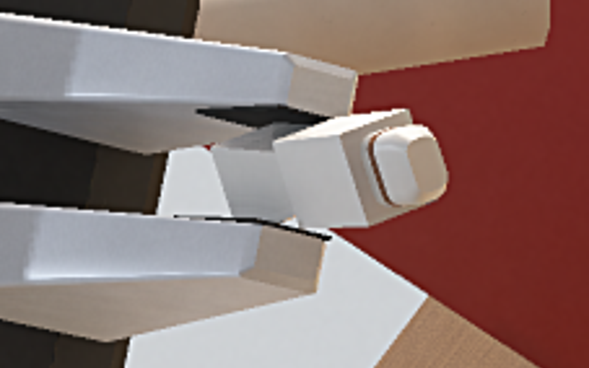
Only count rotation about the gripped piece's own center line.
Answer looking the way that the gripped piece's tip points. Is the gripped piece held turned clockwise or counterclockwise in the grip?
clockwise
